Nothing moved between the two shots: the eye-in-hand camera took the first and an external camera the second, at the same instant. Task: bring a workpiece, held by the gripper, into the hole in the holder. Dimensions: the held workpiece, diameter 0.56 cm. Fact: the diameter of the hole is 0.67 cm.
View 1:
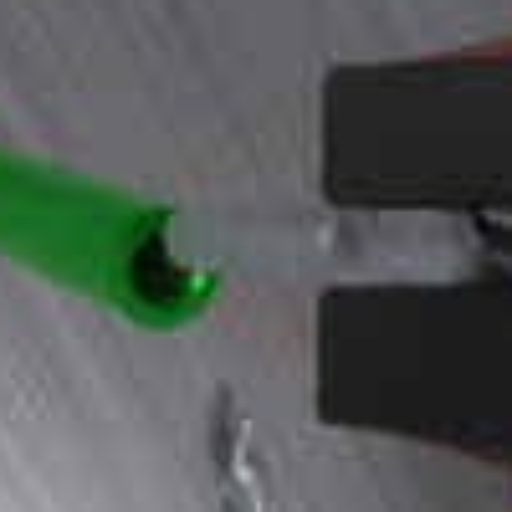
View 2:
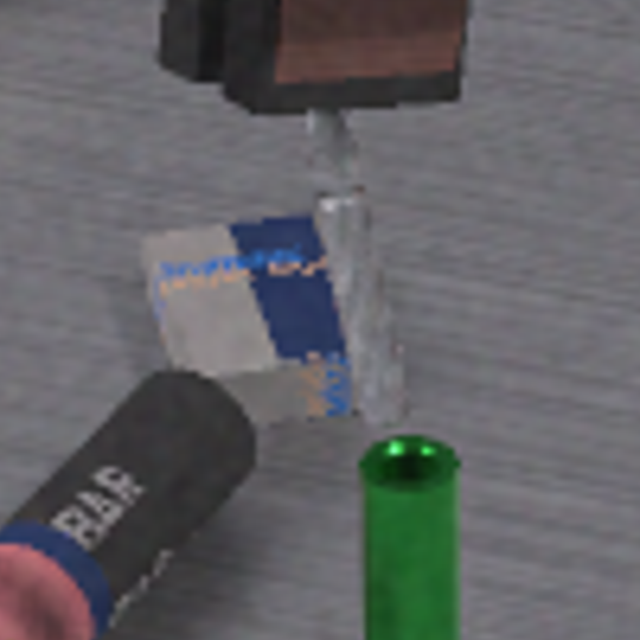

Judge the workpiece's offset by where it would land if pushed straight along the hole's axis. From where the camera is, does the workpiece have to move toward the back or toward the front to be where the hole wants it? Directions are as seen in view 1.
back
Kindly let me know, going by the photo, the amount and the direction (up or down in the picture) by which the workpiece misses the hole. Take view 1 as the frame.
Up, 3 mm
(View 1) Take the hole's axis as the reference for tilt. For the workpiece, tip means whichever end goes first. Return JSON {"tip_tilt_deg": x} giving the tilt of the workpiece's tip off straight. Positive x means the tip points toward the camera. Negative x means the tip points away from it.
{"tip_tilt_deg": -8}
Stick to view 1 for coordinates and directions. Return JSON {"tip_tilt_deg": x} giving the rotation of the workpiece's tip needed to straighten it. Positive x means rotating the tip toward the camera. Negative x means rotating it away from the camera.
{"tip_tilt_deg": 8}
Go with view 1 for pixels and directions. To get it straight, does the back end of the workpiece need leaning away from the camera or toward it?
Away from the camera
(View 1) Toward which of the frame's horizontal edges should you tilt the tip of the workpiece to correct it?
Toward the top edge
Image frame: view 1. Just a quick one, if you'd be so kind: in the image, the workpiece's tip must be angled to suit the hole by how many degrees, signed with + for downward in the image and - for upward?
-7°
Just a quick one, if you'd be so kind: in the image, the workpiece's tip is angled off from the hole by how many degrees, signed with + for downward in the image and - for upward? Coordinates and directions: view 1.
+7°
